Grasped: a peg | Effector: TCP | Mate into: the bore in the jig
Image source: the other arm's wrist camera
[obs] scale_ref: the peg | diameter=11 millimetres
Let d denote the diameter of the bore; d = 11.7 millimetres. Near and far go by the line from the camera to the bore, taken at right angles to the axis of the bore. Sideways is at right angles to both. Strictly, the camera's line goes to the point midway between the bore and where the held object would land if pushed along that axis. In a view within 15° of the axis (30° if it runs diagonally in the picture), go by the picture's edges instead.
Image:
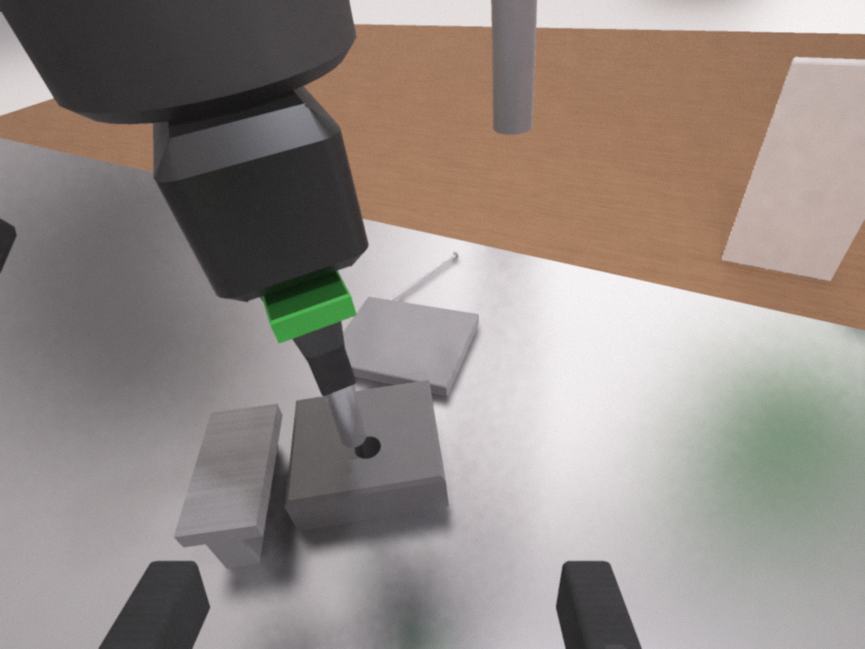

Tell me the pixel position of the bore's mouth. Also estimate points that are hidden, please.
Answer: (367, 447)

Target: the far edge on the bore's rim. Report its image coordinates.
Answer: (364, 437)

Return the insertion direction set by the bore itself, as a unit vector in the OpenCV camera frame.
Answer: [0.08, 0.74, 0.67]

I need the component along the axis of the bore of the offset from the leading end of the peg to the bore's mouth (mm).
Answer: 11.4 mm

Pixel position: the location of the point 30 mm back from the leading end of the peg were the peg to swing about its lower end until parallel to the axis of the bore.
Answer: (337, 387)

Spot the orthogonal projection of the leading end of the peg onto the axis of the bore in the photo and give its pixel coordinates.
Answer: (362, 431)

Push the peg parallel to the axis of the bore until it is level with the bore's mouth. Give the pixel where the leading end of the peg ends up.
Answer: (358, 451)

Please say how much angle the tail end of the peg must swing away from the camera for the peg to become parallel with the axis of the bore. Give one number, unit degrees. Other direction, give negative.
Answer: 8

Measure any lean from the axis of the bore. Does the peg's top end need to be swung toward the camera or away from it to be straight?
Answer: The top end needs to be swung away from the camera.
